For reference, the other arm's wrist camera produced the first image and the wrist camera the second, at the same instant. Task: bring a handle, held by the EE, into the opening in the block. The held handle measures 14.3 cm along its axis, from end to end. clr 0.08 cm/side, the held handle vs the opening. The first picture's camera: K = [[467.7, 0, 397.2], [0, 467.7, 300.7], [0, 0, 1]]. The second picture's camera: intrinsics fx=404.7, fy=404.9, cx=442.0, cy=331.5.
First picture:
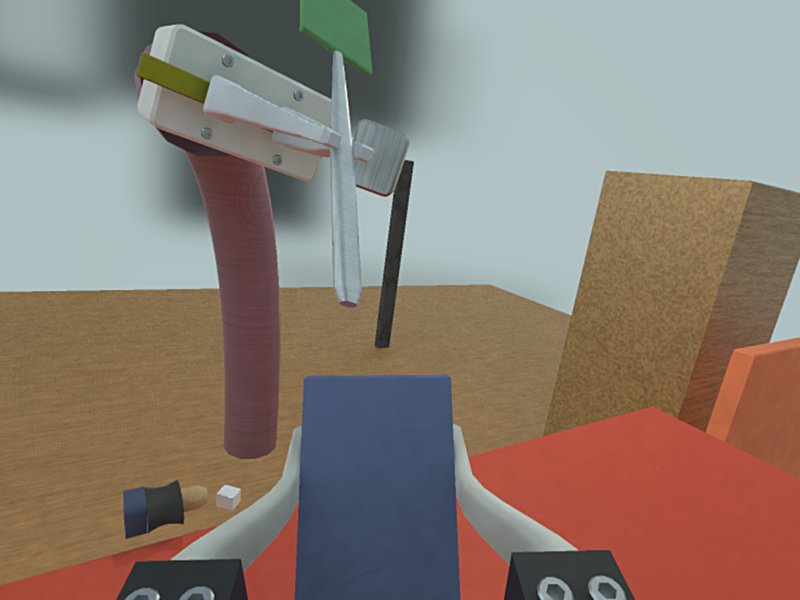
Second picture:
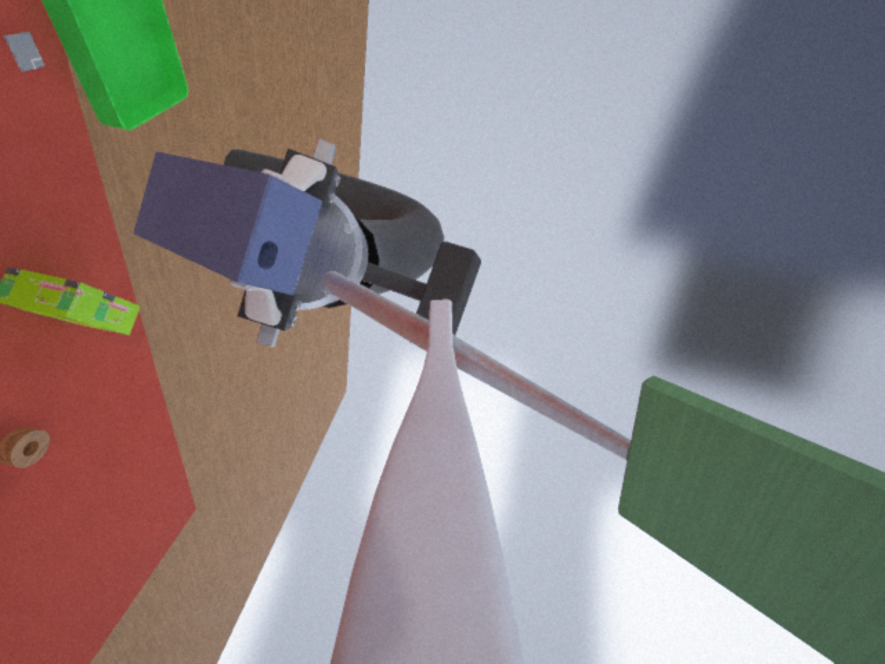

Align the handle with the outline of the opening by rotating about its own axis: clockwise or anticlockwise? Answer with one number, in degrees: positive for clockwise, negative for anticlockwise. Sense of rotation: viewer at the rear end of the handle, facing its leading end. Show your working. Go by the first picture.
Across its leading end, its midline runs from (340, 302) to (355, 306)
Matched to the opening, that would run from (339, 304) to (357, 303)
So it's rolled about 39° anticlockwise
Final answer: 39
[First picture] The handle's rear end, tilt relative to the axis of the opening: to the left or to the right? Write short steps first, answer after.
Leading end at (348, 304)
50 mm back along its center line: (342, 162)
If it were straight, that would be at (351, 138)
The difference has a component of 9.0 px to the left
At about 3.35 px/mm, that's 9.0 / 3.35 = 2.7 mm
Its rear end leans asin(2.7 / 50) = 3° that way, so its leading end points to the right
Final answer: left
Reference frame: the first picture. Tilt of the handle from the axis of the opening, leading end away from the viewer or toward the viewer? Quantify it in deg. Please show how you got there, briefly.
Leading end at (348, 304)
50 mm back along its center line: (342, 162)
If it were straight, that would be at (351, 138)
The difference has a component of 20.9 px away from the viewer
At about 1.93 px/mm, that's 20.9 / 1.93 = 10.8 mm
Its rear end leans asin(10.8 / 50) = 12° that way, so its leading end points toward the viewer
Final answer: toward, 12°
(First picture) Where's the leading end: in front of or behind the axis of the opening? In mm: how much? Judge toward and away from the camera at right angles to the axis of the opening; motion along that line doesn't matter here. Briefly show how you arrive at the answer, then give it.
The first picture: leading end at (348, 304), opening at (353, 381)
The second picture: leading end at (327, 279), opening at (268, 255)
Let g be the gap along the axis, d the offset away from the first picture's camera, and s the offset to the right in the first picture
s ≈ -1.7 mm
In the first picture it looks 19.9 mm out along the axis: 0.99 g - 0.11 d = 19.9
In the second picture it looks 19.2 mm out along the axis: 0.56 g - 0.82 d - 0.1 s = 19.2
Solving: g = 19.0 mm, d = -10.3 mm
Final answer: in front, 10.3 mm
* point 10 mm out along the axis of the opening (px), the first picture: (354, 345)
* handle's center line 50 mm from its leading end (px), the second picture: (421, 332)
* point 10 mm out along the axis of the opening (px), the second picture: (286, 262)
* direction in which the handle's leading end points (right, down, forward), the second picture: [-0.65, -0.35, 0.67]
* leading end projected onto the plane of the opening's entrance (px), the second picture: (292, 266)
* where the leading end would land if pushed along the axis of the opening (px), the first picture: (347, 377)
